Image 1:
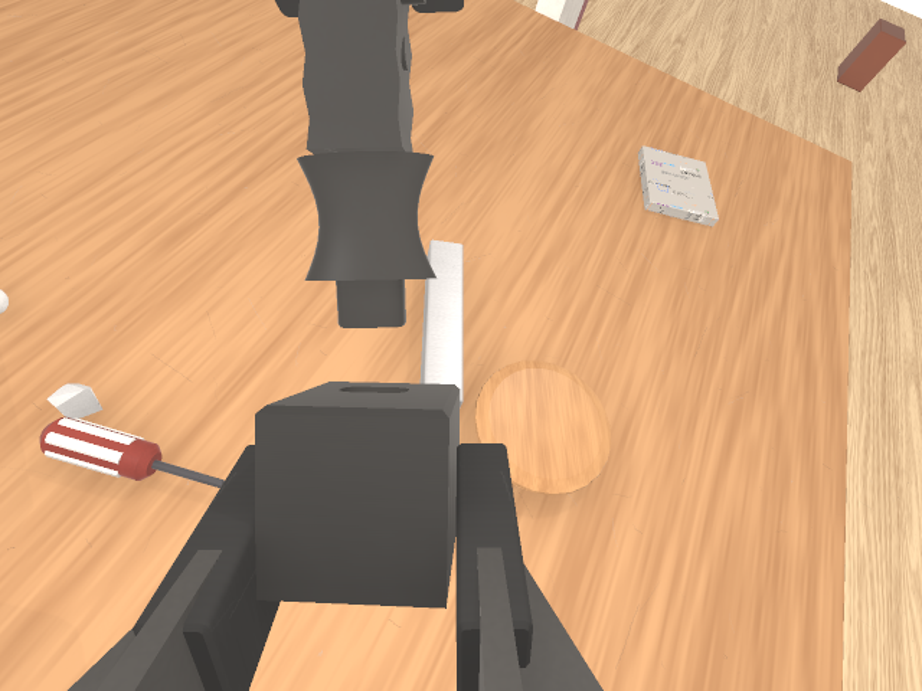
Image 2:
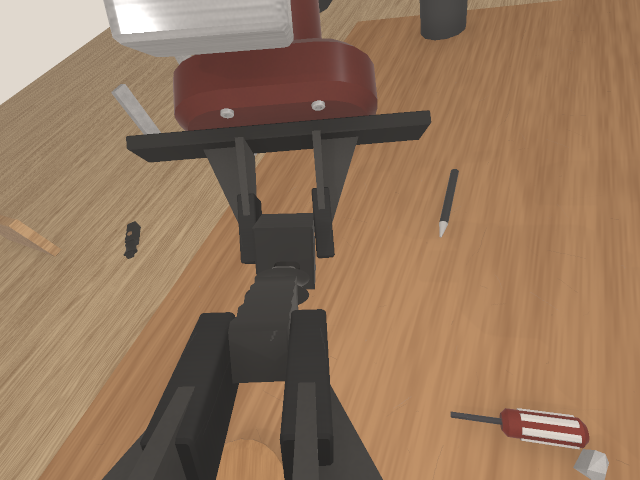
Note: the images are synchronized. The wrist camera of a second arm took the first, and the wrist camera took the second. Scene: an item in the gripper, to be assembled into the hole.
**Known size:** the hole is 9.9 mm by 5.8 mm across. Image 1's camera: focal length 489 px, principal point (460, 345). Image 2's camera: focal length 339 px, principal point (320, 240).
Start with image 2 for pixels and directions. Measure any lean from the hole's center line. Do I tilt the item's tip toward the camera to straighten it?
Yes.
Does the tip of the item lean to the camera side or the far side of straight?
It leans to the far side, by 7°.
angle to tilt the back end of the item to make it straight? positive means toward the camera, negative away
-7°
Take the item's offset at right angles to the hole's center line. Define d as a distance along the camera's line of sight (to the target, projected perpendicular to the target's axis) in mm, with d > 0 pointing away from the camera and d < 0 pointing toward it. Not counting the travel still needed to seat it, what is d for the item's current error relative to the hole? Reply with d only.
-2
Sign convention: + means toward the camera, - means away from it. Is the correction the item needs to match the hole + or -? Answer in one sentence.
The correction is -.
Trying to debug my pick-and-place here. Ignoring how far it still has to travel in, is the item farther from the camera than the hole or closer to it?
Closer
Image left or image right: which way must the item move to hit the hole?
Image right
